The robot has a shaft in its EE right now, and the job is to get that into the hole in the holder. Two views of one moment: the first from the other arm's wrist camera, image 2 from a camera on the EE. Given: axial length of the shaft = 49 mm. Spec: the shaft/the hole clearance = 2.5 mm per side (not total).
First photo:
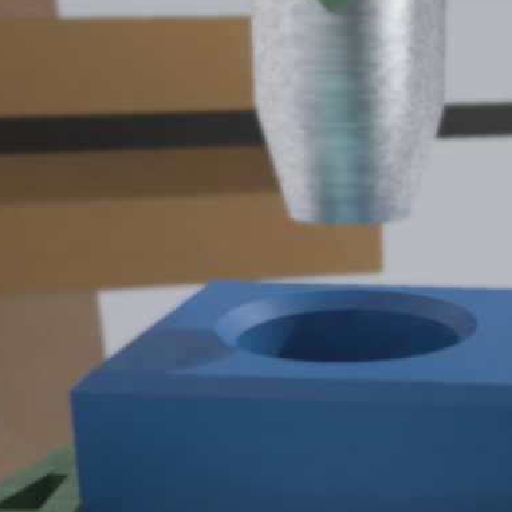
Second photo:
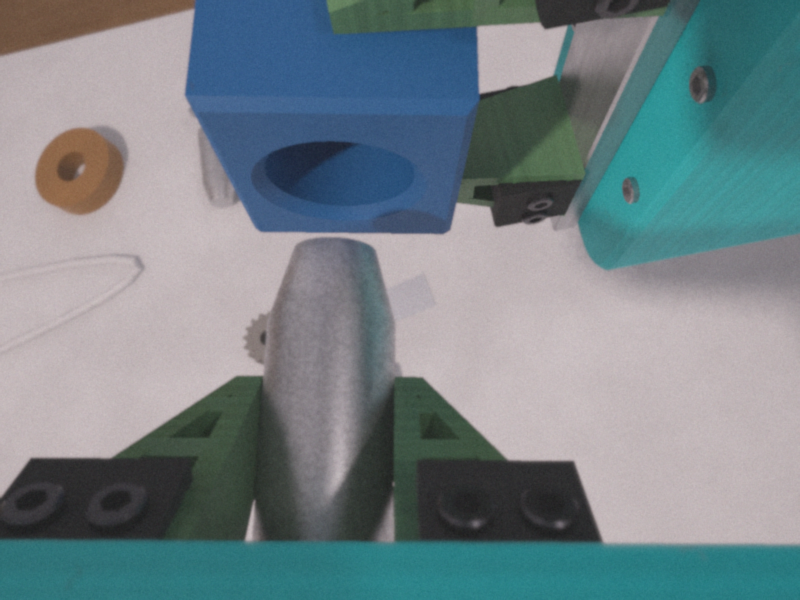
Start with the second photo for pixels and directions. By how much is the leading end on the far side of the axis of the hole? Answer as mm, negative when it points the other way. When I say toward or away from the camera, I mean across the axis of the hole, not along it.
-0.4
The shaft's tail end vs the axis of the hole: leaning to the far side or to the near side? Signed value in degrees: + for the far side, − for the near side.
0
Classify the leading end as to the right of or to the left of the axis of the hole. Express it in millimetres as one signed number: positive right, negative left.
-0.3
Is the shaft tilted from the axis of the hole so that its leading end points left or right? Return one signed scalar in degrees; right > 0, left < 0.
0
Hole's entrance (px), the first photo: (348, 320)
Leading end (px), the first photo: (351, 214)
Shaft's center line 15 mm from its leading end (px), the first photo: (350, 70)
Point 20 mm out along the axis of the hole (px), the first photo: (345, 137)
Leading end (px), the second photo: (335, 252)
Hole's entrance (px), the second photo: (339, 185)
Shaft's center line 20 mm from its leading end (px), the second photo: (329, 377)
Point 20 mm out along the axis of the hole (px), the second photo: (335, 302)
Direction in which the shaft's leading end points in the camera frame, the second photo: [0.01, -0.96, 0.28]
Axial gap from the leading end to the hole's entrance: 11.8 mm
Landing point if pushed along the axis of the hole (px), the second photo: (337, 184)
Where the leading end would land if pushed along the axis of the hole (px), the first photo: (352, 320)
